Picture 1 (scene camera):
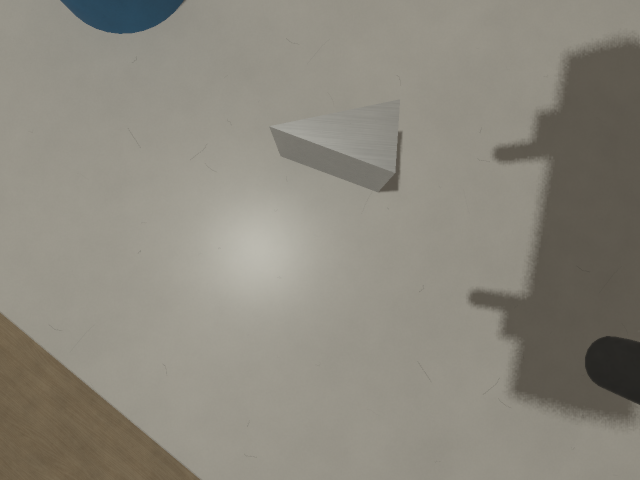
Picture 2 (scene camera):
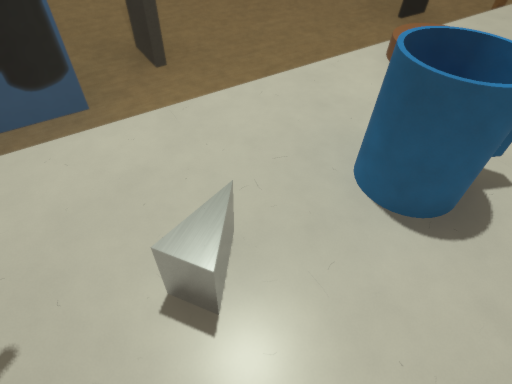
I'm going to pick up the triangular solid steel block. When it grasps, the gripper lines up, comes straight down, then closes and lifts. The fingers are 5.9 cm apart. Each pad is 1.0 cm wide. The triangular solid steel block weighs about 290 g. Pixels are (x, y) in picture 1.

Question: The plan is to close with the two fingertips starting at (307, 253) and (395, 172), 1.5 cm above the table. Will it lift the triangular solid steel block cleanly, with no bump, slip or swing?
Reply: No.
